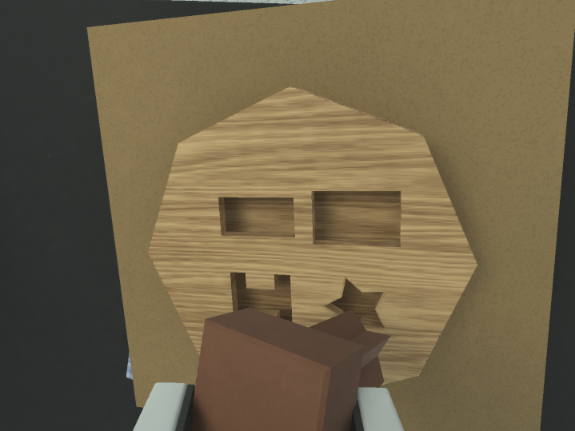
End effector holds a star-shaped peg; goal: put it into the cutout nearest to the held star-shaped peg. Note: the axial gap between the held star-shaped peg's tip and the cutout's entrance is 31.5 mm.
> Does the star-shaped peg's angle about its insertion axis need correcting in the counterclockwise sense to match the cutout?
Yes.
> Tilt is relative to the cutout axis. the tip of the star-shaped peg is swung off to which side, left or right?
right
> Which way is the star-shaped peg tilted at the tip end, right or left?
Right
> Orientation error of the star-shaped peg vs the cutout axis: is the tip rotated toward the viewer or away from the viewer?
Away
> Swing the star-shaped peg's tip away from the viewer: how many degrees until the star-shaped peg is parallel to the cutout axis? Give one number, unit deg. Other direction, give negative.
-15
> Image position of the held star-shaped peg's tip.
[357, 348]
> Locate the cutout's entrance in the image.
[356, 308]
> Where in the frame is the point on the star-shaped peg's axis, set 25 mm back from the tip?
[330, 366]
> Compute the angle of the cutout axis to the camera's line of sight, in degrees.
27
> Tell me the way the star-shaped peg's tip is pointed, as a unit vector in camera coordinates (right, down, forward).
[0.53, 0.09, 0.85]
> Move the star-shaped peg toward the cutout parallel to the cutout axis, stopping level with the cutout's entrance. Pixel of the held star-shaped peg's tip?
[361, 310]
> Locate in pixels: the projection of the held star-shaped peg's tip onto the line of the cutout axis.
[352, 347]
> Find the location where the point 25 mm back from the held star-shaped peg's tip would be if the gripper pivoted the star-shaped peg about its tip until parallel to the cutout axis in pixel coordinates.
[353, 391]
